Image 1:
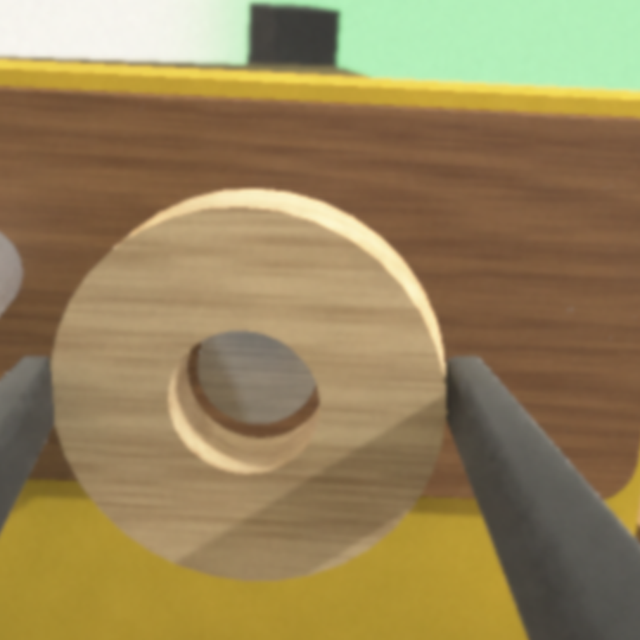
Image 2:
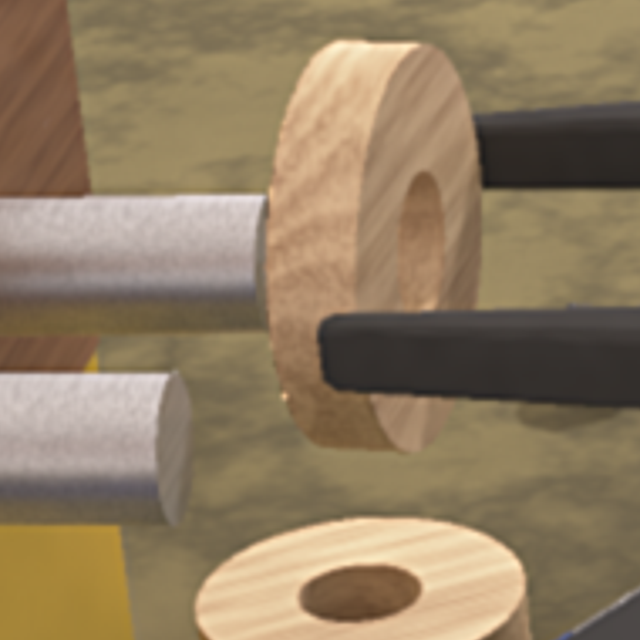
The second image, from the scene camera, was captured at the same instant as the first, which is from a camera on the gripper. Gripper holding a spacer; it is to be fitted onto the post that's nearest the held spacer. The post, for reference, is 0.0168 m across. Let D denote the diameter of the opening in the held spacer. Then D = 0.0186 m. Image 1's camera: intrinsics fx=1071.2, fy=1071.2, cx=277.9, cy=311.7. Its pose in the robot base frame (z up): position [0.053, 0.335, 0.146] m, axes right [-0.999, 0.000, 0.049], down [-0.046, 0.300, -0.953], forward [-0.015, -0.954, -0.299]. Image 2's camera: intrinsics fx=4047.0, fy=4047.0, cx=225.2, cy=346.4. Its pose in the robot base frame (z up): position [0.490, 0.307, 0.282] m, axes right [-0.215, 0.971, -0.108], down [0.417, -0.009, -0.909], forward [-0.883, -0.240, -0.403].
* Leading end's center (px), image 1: (257, 372)
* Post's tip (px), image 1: (258, 367)
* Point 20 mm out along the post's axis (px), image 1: (255, 425)
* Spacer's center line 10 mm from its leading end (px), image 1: (245, 400)
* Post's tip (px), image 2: (270, 264)
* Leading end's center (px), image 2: (334, 245)
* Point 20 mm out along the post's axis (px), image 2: (433, 262)
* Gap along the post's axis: 8.2 mm
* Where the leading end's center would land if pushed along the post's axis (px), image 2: (268, 246)
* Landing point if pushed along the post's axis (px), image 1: (258, 351)
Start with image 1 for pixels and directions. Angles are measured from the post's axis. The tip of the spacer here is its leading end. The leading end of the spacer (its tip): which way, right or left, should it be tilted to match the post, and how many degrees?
Left, 7.3°
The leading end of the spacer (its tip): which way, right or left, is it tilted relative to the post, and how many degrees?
Right, 7.3°
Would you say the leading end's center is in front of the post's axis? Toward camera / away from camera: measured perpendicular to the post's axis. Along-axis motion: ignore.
Yes
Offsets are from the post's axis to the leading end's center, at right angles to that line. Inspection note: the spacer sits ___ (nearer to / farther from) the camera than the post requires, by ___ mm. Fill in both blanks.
Nearer to, 2.4 mm
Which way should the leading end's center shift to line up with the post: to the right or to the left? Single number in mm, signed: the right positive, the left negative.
0.1
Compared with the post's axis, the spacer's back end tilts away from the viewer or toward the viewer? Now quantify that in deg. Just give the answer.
Toward, 0.1°
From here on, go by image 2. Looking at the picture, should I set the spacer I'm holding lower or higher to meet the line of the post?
lower
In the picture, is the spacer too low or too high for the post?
It's too high in the picture.
